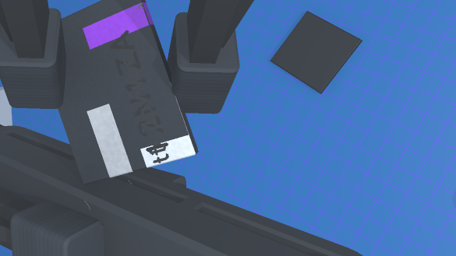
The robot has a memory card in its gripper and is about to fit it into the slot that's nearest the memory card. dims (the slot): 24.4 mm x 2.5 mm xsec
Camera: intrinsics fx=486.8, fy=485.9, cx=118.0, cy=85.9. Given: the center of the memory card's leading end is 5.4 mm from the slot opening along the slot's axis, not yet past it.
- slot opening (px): (131,179)
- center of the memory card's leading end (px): (138,169)
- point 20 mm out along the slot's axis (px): (136,84)
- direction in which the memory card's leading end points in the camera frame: [0.33, 0.94, -0.03]
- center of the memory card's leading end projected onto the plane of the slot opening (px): (137,195)
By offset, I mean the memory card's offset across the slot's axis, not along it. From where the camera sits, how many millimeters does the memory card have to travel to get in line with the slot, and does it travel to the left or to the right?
1 mm, to the left
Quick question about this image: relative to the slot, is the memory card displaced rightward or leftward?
It's displaced rightward.
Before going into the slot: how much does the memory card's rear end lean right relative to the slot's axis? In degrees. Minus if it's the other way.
-22.4
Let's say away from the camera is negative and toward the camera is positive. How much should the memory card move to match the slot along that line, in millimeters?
-7 mm
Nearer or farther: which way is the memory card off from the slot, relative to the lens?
Nearer
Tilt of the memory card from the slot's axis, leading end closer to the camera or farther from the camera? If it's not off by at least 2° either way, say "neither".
closer
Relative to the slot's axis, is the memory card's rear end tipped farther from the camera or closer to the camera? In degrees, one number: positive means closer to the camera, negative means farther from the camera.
-14.6
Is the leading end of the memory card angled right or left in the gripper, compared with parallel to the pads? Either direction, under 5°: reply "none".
right
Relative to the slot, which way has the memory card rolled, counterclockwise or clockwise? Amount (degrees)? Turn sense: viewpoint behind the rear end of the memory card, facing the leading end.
counterclockwise, 16.5°
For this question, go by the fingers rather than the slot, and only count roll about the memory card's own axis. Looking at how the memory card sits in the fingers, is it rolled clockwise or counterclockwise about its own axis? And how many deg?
clockwise, 26.5°
